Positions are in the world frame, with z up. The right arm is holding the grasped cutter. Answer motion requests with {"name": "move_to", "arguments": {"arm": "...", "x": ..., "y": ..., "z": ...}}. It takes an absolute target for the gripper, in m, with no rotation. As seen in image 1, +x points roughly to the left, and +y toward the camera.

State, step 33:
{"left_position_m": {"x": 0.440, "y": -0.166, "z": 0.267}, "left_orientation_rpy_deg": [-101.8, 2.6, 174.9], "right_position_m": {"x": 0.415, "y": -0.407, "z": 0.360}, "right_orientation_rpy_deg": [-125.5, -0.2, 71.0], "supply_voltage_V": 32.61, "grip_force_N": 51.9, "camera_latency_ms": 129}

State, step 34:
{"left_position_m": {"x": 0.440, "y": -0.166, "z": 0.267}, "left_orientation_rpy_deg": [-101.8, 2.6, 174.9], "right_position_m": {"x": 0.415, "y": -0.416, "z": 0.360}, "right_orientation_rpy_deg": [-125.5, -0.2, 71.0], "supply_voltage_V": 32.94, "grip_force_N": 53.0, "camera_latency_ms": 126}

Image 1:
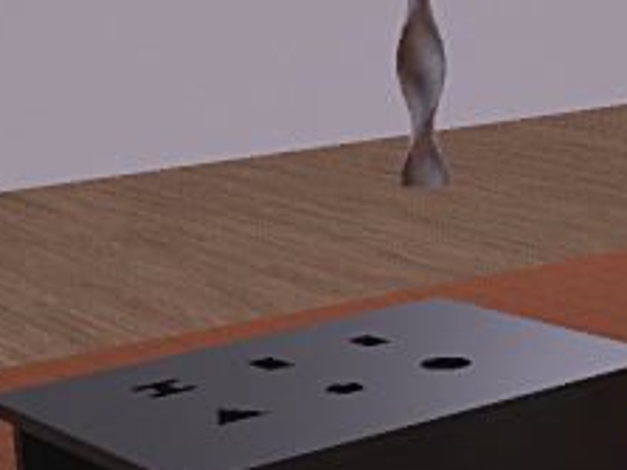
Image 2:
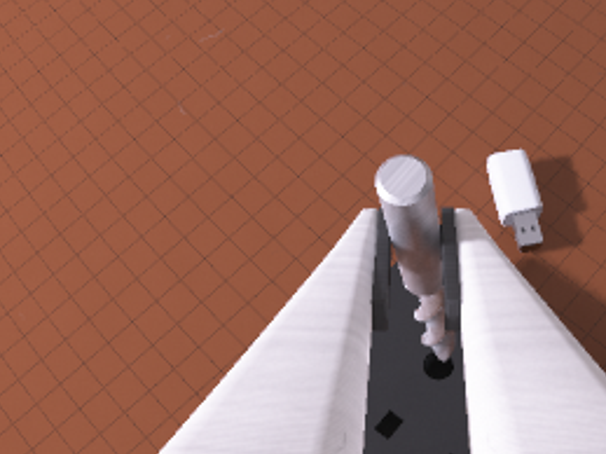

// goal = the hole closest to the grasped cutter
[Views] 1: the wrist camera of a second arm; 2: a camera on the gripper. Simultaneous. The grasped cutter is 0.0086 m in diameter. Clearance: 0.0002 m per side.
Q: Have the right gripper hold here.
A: {"name": "move_to", "arguments": {"arm": "right", "x": 0.415, "y": -0.416, "z": 0.360}}

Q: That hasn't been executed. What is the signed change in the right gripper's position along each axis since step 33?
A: {"x": 0.000, "y": -0.009, "z": 0.000}

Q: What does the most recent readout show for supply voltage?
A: 32.94 V
